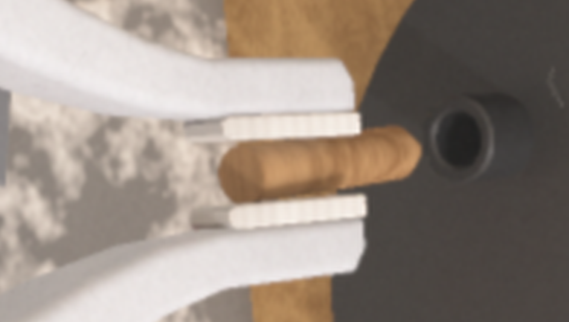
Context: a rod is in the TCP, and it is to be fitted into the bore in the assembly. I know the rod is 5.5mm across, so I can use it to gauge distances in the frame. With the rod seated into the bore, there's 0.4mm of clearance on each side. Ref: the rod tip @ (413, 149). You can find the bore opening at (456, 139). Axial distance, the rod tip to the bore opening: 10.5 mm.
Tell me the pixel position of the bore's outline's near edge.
(478, 137)

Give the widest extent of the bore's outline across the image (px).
56 px

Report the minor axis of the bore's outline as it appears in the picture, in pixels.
45 px

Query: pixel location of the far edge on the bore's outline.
(433, 141)

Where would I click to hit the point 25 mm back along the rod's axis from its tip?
(261, 172)

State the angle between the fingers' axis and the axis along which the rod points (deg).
8°

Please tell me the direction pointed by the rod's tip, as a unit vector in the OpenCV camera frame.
[0.55, -0.17, 0.82]

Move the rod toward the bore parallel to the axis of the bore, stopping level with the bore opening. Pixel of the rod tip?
(470, 144)

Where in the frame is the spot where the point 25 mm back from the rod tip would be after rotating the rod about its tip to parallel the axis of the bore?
(251, 165)

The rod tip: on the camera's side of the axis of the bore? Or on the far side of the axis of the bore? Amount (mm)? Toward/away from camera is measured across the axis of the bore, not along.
Camera's side, 1.9 mm

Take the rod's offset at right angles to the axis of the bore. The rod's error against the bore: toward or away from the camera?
Toward

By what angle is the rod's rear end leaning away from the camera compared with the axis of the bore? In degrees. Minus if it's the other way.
-3

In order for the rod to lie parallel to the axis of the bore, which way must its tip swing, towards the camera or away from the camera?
Towards

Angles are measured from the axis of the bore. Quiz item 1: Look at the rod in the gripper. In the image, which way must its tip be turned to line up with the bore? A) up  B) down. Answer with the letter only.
B

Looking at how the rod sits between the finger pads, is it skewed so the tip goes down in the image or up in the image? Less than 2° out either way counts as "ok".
Up
